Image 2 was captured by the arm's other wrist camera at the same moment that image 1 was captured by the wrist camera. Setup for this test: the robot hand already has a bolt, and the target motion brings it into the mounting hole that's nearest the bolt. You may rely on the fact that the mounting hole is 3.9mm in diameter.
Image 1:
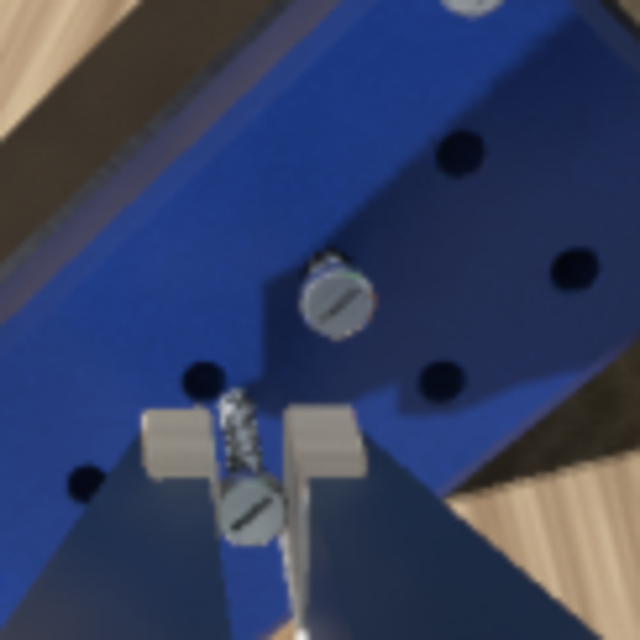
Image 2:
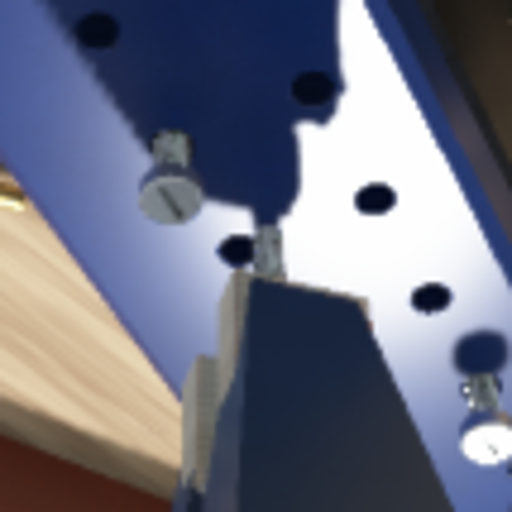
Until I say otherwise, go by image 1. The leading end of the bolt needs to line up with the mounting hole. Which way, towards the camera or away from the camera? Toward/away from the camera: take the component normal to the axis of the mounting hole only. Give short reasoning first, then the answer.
Image 1: tip at x=236, y=405, mounting hole at x=205, y=382
Image 2: tip at x=269, y=236, mounting hole at x=239, y=250
Let g be the gap along the axis, d the offset away from image 1's camera, and s the offset to the right in image 1
s ≈ 2.4 mm
In image 1 it looks 2.2 mm out along the axis: 0.39 g + 0.92 d - 0.02 s = 2.2
In image 2 it looks -1.3 mm out along the axis: 0.66 g + 0.16 d - 0.73 s = -1.3
Solving: g = 0.1 mm, d = 2.4 mm
=> towards
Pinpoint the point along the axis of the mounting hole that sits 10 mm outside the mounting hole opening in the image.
x=210, y=429
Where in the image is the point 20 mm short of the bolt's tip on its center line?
x=250, y=508
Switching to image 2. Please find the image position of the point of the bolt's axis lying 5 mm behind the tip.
x=270, y=272
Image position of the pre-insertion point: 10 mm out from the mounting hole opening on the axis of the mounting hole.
x=240, y=322
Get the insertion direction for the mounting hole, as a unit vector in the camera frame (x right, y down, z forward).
[0.04, -0.71, 0.70]
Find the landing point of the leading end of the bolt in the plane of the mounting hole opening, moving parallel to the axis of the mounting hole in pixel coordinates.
x=268, y=235
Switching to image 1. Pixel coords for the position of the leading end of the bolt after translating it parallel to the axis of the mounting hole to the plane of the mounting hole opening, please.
x=236, y=404
